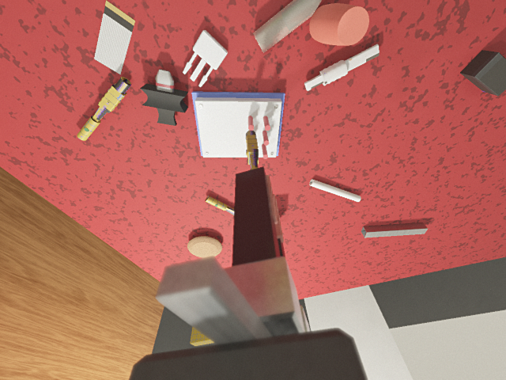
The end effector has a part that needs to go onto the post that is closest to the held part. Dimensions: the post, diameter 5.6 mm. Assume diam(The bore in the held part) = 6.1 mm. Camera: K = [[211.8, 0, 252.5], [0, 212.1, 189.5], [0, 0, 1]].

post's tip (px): (251, 127)
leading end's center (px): (250, 135)
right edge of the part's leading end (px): (256, 134)
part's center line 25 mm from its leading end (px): (252, 148)
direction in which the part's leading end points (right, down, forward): [-0.06, -0.65, 0.76]
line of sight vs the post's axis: 23°
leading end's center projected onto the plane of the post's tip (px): (250, 129)
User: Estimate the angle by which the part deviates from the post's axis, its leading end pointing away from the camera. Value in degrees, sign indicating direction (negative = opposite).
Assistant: -1
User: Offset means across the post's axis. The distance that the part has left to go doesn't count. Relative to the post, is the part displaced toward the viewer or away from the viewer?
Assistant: Away from the viewer
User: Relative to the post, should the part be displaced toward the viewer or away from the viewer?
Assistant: Toward the viewer
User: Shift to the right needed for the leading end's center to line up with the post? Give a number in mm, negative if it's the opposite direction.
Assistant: 0.8
